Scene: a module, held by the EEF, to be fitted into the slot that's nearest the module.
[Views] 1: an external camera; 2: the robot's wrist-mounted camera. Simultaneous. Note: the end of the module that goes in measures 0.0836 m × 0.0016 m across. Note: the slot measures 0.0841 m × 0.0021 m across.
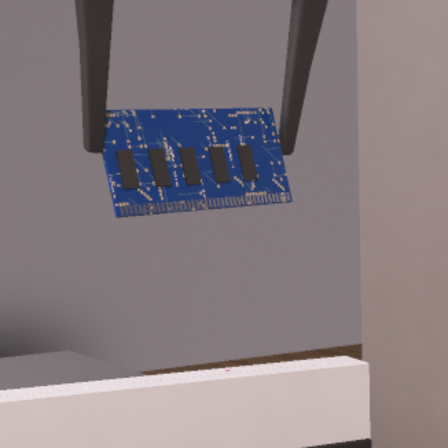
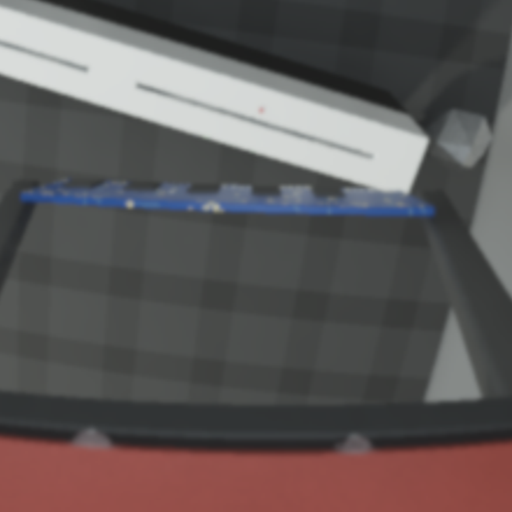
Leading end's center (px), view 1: [210, 209]
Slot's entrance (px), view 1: [231, 372]
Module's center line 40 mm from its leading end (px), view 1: [188, 109]
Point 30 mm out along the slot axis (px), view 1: [228, 298]
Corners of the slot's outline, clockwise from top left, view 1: [132, 382], [320, 362], [322, 363], [134, 383]
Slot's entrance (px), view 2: [257, 121]
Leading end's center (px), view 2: [233, 188]
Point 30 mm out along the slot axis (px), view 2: [259, 147]
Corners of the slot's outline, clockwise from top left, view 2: [141, 83], [371, 153], [369, 159], [140, 89]
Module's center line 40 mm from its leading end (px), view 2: [224, 207]
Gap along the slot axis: 66.0 mm
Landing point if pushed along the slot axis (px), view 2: [234, 121]
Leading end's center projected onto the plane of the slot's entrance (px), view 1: [216, 375]
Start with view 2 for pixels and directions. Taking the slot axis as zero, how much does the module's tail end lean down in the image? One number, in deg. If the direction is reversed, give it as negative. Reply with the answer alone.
-14
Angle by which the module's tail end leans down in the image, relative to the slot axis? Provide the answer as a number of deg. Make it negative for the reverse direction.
-14
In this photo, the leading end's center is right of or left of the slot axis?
Left
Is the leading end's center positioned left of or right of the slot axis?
Left
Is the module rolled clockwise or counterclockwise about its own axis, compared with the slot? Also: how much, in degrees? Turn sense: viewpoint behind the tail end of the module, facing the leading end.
Counterclockwise, 16°
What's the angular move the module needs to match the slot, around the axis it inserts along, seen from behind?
16 degrees clockwise
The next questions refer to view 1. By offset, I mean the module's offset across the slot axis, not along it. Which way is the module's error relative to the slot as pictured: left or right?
Left
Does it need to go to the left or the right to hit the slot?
right
